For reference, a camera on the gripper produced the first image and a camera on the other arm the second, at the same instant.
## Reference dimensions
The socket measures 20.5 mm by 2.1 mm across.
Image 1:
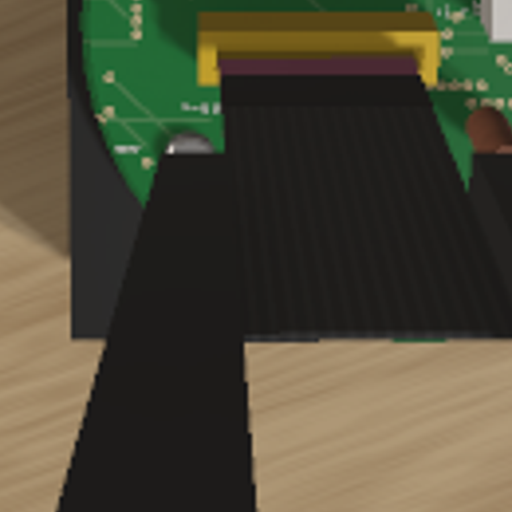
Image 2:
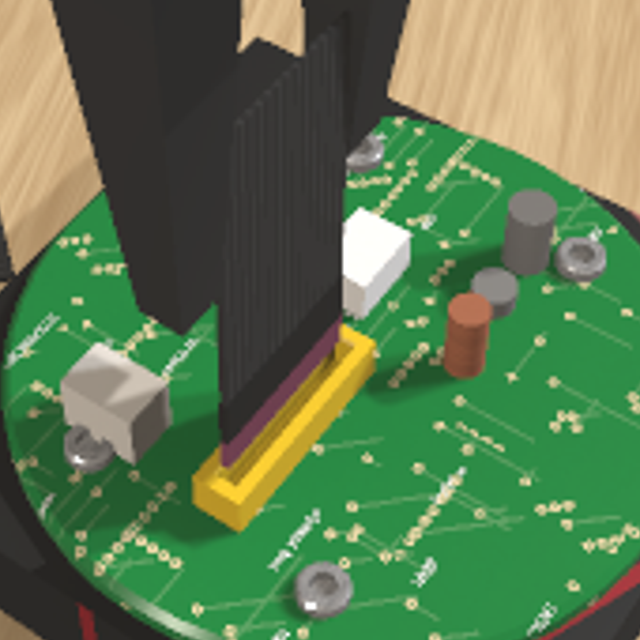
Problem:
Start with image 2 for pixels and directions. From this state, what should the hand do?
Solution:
It's lined up and straight, so slide it straight in.
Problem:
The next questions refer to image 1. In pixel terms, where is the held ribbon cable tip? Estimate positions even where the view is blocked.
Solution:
[315, 62]
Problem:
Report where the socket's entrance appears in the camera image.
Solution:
[318, 57]
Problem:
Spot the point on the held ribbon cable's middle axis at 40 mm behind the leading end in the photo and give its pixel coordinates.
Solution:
[374, 302]
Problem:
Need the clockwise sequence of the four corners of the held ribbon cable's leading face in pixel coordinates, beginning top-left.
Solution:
[217, 58], [413, 57], [413, 67], [217, 67]
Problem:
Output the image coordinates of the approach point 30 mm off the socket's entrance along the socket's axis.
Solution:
[356, 216]
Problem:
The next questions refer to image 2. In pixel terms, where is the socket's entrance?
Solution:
[286, 407]
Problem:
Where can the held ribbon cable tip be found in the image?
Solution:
[282, 400]
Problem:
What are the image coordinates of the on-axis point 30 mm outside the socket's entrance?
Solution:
[285, 206]
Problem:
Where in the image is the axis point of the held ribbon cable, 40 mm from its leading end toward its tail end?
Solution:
[282, 113]
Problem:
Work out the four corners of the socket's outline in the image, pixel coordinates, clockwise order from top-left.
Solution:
[335, 335], [352, 345], [235, 484], [217, 473]
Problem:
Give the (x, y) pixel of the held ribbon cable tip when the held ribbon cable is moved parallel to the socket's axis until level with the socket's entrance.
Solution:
[282, 409]
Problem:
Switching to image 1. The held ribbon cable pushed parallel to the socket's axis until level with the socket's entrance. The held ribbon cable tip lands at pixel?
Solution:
[314, 55]
